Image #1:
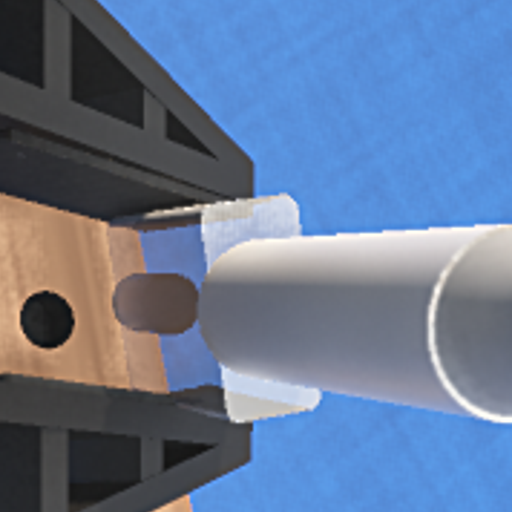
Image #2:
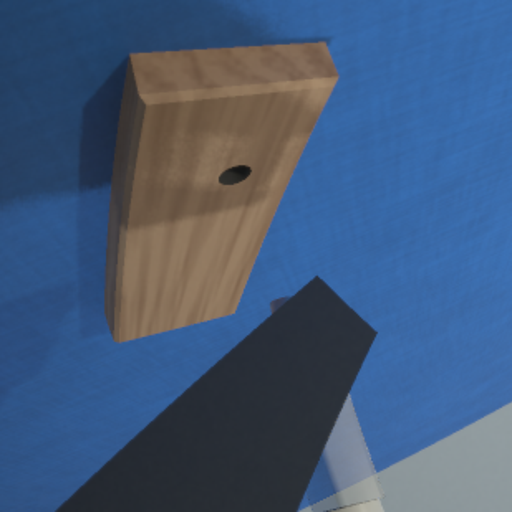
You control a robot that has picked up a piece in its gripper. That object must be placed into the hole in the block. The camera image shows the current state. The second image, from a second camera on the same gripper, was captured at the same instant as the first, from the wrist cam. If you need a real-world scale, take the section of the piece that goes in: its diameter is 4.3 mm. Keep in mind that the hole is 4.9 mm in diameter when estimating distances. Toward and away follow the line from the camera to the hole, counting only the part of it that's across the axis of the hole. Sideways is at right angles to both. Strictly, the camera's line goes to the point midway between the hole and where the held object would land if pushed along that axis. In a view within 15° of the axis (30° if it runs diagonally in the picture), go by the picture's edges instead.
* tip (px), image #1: x=139, y=302
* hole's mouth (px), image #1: x=47, y=320
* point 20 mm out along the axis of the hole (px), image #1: x=143, y=284
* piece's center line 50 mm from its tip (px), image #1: x=455, y=320
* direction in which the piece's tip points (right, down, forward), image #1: [-0.31, -0.17, 0.94]
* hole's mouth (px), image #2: x=235, y=175
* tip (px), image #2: x=285, y=300
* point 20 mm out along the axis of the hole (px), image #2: x=291, y=314
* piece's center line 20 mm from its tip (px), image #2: x=331, y=459
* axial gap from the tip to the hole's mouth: 18 mm
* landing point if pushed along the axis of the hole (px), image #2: x=236, y=178
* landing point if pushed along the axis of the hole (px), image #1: x=54, y=331
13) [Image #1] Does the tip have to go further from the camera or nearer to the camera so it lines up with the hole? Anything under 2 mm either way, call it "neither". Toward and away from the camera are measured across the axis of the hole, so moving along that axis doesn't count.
neither
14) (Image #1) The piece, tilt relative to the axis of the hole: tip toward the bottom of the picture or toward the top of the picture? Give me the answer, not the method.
up
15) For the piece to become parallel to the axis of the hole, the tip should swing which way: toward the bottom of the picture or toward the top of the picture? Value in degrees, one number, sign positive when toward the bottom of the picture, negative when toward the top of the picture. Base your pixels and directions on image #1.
6
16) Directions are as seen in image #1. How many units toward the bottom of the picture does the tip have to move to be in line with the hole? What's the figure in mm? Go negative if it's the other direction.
-1
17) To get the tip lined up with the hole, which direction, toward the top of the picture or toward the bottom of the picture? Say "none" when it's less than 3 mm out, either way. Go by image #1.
none
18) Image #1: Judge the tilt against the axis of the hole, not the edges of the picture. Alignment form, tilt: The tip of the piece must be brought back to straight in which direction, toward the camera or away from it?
The tip must be brought back 10° toward the camera.
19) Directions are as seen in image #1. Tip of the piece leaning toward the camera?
No
